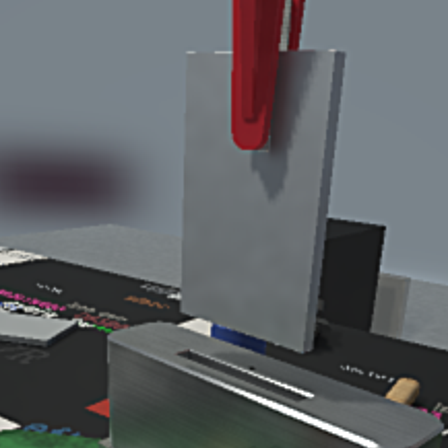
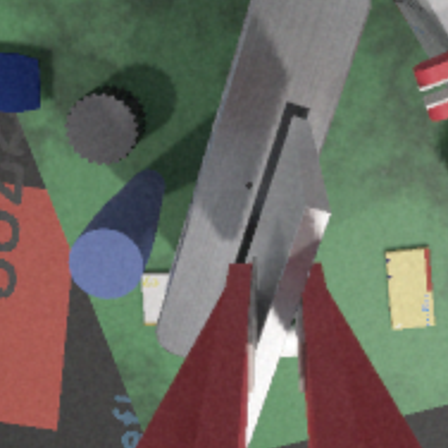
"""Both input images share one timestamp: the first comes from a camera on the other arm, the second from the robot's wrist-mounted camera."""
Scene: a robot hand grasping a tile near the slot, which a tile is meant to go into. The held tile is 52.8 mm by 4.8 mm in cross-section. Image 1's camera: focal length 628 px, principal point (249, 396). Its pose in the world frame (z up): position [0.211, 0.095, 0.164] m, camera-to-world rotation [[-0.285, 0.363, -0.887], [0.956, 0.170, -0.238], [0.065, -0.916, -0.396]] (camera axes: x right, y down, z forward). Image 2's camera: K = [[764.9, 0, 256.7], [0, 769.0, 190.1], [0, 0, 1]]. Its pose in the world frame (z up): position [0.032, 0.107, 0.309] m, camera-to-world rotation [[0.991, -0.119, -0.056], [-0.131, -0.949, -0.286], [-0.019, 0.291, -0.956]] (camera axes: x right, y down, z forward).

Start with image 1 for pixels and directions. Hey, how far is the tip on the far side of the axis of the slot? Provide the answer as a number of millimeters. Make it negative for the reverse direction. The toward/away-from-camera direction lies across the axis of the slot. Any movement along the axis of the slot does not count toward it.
-0.8
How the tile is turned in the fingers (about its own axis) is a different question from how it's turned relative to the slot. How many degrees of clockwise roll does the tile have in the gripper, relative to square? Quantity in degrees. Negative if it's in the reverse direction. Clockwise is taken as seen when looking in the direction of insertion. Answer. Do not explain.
18.2
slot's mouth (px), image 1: (238, 373)
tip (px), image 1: (241, 330)
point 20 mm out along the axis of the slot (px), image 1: (242, 315)
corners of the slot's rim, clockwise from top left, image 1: (175, 353), (189, 349), (311, 395), (298, 401)
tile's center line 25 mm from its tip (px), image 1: (246, 252)
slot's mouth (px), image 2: (270, 191)
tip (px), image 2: (272, 206)
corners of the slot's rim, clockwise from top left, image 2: (287, 101), (309, 108), (254, 275), (233, 269)
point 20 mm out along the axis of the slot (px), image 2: (269, 212)
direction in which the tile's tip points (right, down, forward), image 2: [0.02, -0.29, 0.96]
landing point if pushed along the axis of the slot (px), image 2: (272, 190)
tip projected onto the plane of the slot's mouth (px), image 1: (239, 374)
